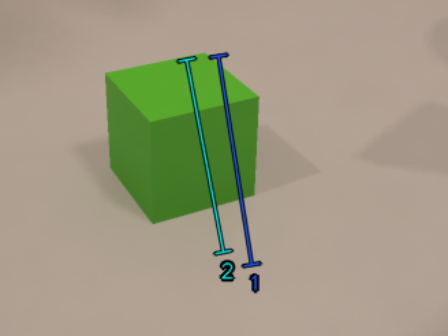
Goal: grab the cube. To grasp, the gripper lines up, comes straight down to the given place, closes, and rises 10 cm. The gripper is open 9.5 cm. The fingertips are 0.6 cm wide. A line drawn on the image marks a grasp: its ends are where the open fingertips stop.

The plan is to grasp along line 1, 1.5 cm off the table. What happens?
It's held firmly, and lifts cleanly.
